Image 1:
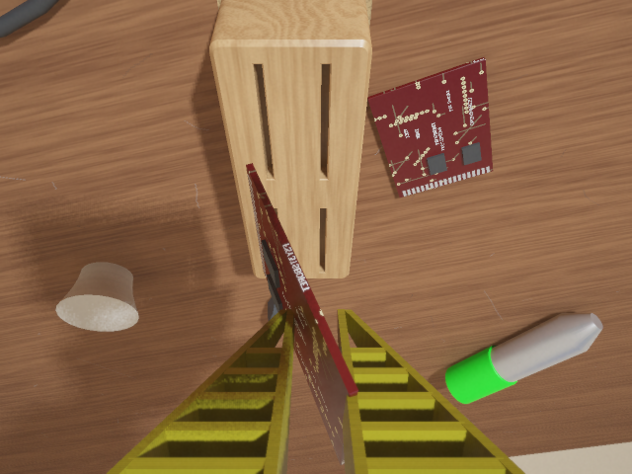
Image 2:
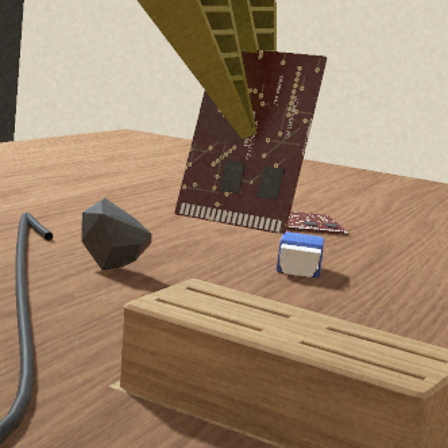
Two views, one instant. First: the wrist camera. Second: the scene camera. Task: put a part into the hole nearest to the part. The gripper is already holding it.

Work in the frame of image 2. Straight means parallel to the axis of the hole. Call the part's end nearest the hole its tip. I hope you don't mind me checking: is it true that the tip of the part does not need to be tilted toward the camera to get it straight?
Yes
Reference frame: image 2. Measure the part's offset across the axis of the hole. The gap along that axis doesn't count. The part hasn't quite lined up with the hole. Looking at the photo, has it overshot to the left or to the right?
It has overshot to the right.
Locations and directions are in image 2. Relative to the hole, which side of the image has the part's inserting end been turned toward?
Left
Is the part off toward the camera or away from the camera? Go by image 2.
toward the camera
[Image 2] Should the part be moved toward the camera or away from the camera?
away from the camera
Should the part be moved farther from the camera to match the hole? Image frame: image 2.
Yes
